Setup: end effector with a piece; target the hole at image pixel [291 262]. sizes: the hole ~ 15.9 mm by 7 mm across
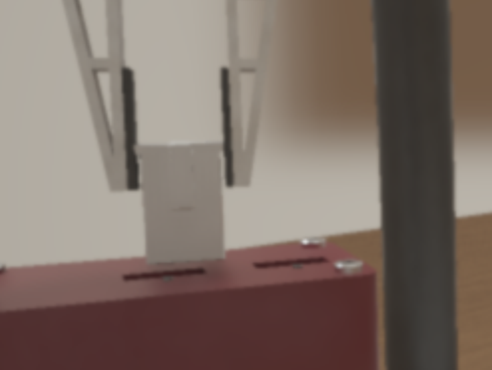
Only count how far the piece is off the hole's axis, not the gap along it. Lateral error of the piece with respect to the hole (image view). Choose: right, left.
Left
